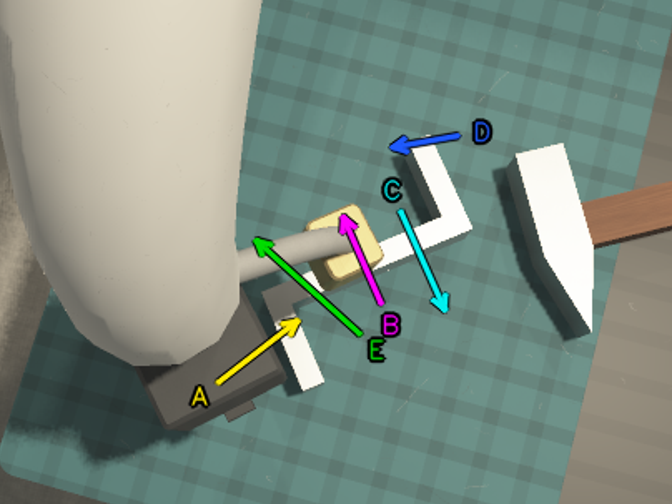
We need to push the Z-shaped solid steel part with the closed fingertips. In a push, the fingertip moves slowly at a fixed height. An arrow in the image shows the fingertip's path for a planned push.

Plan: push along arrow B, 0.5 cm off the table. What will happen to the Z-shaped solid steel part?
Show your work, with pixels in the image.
The push goes from [381, 303] to [343, 217].
In the image, it goes mostly up.
The center of mass is at [366, 264].
The push's line passes through the center of mass.
Pushing up, through the center of mass, slides it with almost no turn.
Answer: It slides along with almost no turn.
